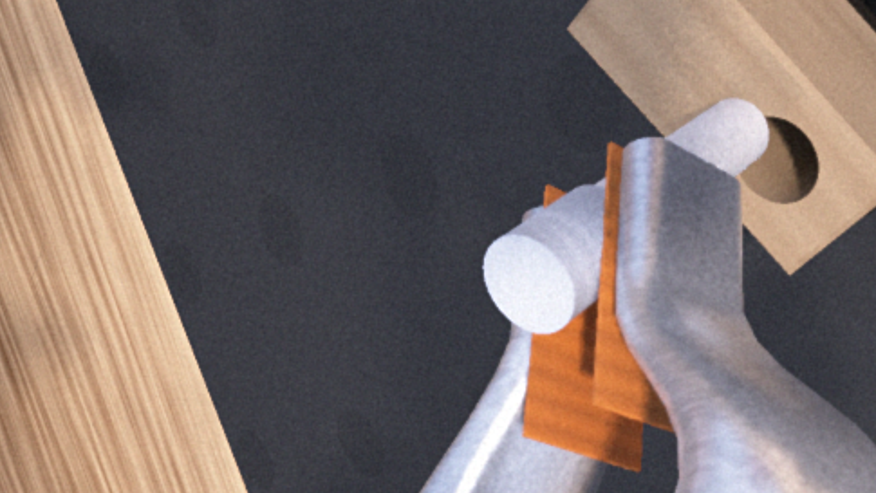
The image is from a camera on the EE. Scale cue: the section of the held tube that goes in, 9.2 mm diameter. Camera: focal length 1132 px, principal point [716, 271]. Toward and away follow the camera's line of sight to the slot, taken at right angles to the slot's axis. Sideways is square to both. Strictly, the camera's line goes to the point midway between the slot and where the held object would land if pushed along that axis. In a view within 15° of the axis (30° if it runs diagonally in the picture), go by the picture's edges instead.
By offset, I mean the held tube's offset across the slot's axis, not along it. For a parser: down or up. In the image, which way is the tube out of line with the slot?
up

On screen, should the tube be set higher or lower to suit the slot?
lower

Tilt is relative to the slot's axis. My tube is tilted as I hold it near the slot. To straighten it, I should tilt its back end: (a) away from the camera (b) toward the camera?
a

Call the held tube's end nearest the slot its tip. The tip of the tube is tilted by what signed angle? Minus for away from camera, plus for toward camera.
-1.8°

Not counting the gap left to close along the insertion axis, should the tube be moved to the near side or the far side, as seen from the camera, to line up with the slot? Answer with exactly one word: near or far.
near

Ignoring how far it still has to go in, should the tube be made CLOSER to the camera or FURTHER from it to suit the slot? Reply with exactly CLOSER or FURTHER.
CLOSER

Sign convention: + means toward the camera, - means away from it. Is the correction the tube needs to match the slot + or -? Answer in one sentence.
The correction is +.
